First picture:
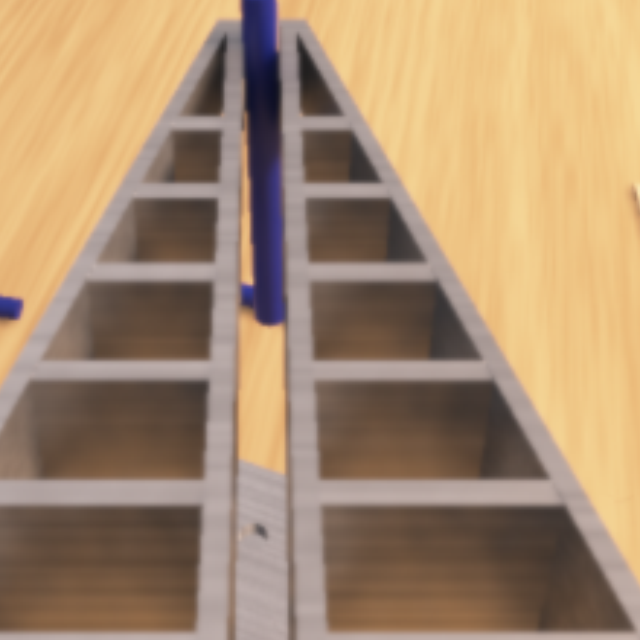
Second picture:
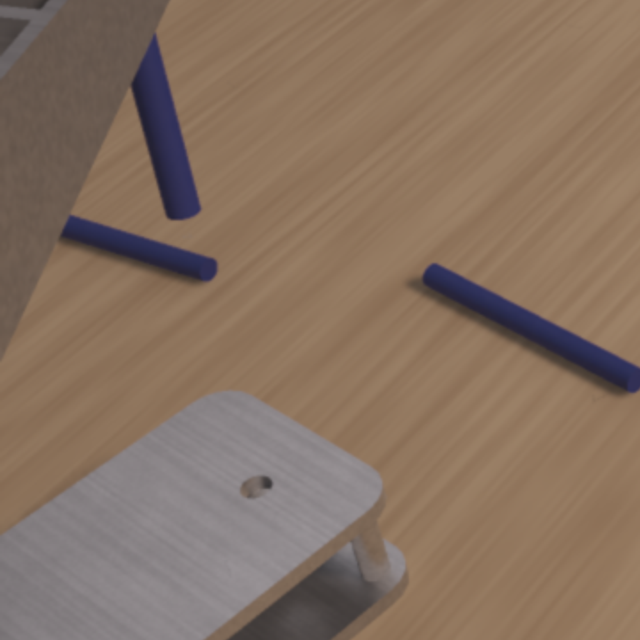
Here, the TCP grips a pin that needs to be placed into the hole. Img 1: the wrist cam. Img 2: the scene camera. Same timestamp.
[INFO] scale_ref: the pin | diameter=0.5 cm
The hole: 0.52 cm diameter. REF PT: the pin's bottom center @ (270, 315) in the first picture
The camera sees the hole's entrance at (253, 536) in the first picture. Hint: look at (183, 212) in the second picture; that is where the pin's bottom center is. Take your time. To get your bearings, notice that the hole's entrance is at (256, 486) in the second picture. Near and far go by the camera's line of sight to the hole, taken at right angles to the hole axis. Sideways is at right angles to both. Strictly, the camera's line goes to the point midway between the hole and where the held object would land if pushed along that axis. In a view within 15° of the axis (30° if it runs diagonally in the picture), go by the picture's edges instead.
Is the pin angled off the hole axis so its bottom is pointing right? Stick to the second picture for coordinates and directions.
no
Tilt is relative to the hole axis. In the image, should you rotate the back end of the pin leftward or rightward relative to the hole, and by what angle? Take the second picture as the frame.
Leftward, 3°
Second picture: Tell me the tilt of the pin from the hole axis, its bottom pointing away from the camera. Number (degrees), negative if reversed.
-7
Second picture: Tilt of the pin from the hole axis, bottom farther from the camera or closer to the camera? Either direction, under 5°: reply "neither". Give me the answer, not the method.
closer
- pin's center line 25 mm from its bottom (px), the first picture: (265, 180)
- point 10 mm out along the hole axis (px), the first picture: (253, 502)
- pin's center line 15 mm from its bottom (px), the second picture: (158, 118)
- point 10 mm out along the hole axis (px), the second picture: (240, 441)
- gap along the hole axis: 54.6 mm
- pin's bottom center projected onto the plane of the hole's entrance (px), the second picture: (275, 483)
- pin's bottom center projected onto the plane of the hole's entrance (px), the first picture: (269, 529)
